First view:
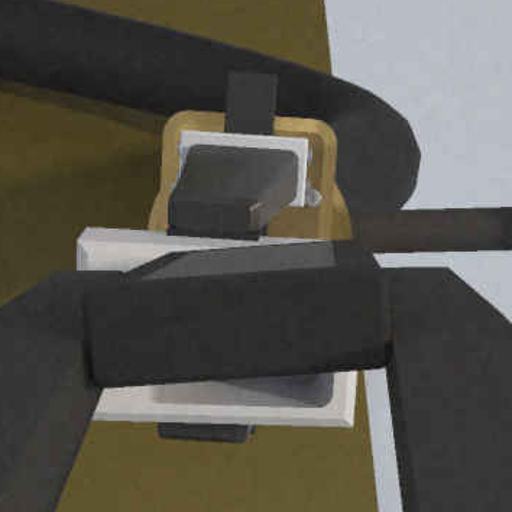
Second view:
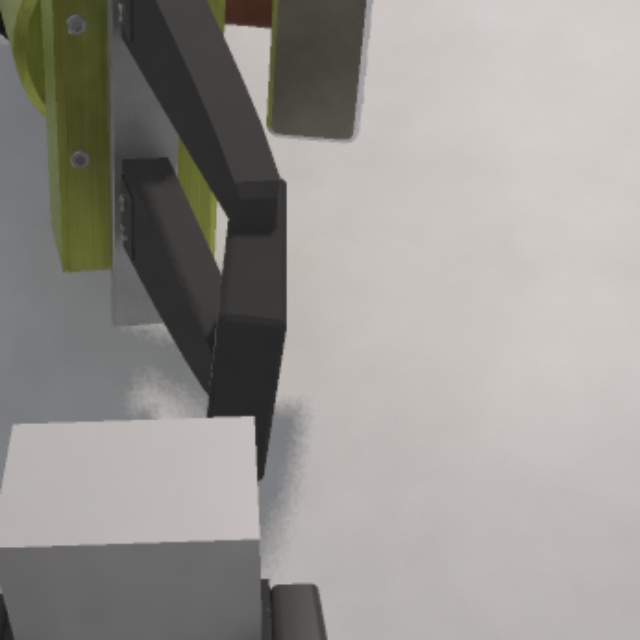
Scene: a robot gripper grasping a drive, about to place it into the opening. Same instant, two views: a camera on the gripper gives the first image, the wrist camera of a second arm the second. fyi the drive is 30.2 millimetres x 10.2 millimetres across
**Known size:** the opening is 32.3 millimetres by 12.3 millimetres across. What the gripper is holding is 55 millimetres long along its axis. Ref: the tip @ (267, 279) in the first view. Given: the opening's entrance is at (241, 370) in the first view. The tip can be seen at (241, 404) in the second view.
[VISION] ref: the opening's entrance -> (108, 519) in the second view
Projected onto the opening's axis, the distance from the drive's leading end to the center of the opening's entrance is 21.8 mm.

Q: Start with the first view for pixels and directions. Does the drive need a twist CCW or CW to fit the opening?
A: It needs an 8° twist CW.
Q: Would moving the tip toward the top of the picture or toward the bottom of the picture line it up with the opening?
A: Down
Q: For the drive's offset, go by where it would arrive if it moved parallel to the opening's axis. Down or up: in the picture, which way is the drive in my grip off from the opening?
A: up
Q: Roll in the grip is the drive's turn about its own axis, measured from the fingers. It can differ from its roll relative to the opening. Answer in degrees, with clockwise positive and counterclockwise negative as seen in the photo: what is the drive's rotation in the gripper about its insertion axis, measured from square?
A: -3°
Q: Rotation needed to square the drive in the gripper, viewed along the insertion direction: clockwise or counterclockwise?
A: Clockwise
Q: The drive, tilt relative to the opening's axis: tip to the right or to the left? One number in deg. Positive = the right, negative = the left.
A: 8
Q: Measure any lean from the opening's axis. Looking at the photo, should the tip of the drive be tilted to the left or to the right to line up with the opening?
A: To the left.
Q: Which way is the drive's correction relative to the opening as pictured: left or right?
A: Left
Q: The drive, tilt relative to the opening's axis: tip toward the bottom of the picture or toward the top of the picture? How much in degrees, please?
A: Down, 4°
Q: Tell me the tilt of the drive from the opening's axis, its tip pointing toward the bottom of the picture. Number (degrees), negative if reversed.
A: 4
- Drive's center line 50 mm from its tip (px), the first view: (240, 322)
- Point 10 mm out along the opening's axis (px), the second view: (112, 469)
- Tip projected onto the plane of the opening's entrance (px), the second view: (245, 508)
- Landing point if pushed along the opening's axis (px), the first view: (255, 259)
